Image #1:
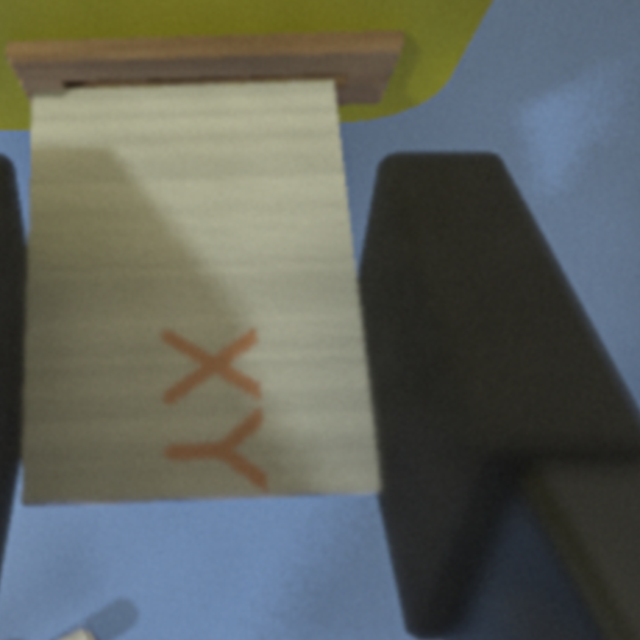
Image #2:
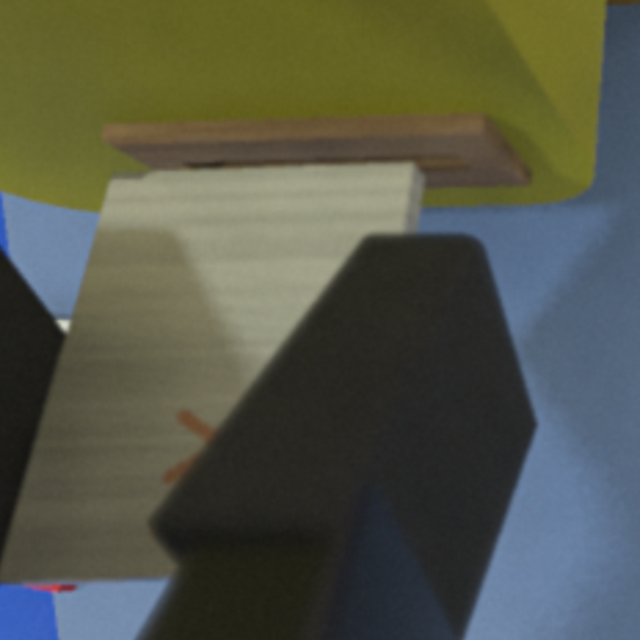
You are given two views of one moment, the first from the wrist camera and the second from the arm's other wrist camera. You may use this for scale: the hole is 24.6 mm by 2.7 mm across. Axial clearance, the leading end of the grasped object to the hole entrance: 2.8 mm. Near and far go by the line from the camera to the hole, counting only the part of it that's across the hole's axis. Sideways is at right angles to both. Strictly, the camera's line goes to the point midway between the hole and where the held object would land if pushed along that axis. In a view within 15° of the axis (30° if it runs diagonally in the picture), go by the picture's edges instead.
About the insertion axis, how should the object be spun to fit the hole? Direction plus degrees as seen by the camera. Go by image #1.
CCW 3°
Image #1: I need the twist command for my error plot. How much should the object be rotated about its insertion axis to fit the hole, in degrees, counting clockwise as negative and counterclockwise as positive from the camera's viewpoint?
3°
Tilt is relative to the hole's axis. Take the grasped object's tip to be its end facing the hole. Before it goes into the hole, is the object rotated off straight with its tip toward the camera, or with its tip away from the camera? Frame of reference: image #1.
It's rotated with its tip away from the camera.
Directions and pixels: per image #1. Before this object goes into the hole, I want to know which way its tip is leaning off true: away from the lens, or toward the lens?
Away from the lens
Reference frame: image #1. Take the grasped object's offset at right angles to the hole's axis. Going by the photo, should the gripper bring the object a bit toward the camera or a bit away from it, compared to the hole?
A bit away from the camera, 4.2 mm.
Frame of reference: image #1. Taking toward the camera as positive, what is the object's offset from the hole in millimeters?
4.2 mm
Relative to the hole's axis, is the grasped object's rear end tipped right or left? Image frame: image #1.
Right
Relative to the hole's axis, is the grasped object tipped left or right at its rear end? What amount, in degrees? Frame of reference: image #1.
Right, 2°
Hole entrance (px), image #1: [204, 84]
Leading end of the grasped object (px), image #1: [183, 91]
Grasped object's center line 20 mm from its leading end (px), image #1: [193, 329]
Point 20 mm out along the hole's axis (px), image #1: [206, 310]
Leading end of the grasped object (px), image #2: [271, 173]
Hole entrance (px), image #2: [327, 166]
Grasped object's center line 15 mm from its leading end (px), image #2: [235, 345]
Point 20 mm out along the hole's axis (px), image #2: [292, 390]
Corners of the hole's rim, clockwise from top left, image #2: [180, 163], [458, 155], [472, 169], [204, 177]
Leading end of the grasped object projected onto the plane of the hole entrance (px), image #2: [276, 142]
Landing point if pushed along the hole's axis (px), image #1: [182, 60]
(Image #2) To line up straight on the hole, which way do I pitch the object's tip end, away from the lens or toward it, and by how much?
Toward the lens, 5°
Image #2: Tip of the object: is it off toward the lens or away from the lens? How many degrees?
Away from the lens, 5°
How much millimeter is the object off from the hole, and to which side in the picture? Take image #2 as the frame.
3.9 mm to the left
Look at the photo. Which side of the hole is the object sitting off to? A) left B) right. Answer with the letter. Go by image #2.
A
